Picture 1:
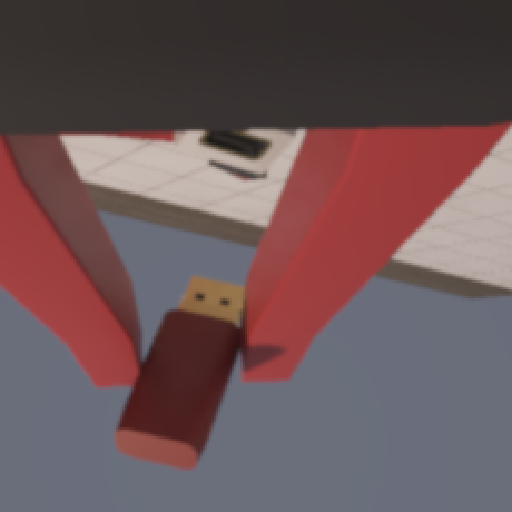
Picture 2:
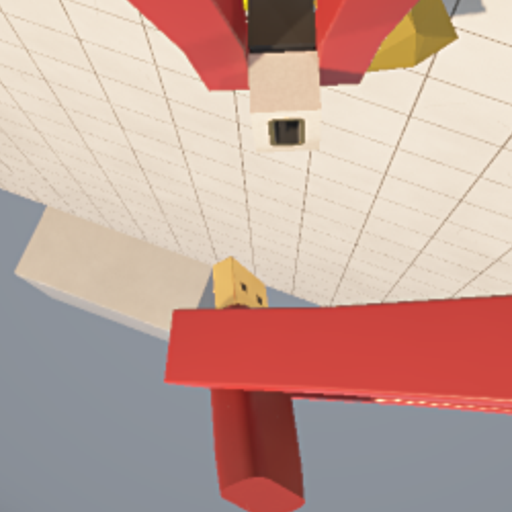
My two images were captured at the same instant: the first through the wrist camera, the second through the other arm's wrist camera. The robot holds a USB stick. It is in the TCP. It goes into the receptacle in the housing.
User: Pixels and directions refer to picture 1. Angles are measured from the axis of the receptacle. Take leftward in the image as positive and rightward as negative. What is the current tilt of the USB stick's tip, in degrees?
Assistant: -18°

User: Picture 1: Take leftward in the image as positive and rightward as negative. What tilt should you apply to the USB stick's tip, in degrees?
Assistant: 18°

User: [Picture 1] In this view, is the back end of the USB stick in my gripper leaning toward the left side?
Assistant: Yes

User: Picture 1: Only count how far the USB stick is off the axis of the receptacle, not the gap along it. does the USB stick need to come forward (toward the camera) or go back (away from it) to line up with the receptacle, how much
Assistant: forward, 9.0 mm

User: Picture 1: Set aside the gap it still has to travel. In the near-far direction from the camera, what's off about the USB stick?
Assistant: It's too far from the camera.

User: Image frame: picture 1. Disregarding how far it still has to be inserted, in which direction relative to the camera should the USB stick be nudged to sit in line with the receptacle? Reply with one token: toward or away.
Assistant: toward

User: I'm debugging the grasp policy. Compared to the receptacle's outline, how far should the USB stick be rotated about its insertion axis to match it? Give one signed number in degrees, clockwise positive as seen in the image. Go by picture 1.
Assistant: 28°

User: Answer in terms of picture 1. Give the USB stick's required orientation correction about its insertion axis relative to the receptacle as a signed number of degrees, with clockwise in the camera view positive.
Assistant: 28°

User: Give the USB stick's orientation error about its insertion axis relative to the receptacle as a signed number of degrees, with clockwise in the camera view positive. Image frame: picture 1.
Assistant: -28°

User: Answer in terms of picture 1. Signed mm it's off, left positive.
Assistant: 5.5 mm

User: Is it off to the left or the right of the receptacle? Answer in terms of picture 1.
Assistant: left

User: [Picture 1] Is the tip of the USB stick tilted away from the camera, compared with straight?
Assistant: Yes

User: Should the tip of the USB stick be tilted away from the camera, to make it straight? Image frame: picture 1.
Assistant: No

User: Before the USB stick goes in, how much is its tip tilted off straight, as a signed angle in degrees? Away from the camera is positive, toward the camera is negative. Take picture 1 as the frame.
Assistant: +18°
